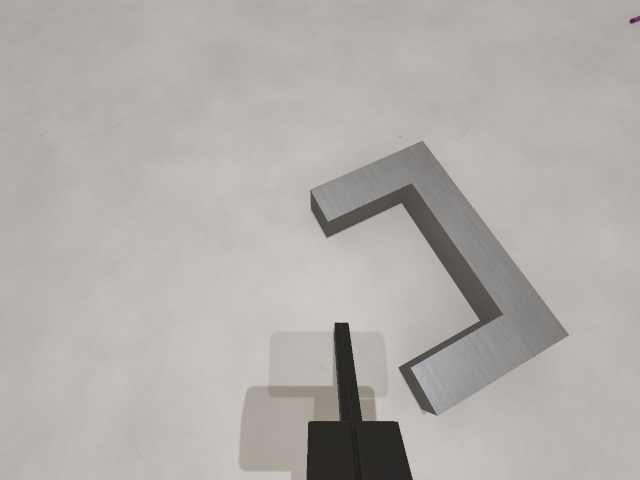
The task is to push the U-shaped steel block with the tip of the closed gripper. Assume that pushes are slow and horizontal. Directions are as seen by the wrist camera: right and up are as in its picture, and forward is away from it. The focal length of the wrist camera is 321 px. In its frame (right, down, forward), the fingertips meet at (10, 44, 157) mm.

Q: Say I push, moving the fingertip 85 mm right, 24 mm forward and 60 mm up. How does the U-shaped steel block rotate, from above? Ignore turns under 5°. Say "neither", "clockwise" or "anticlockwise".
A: neither

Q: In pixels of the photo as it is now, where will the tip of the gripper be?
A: (489, 211)

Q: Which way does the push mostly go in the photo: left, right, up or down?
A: right

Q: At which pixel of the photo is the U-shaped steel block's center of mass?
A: (436, 255)
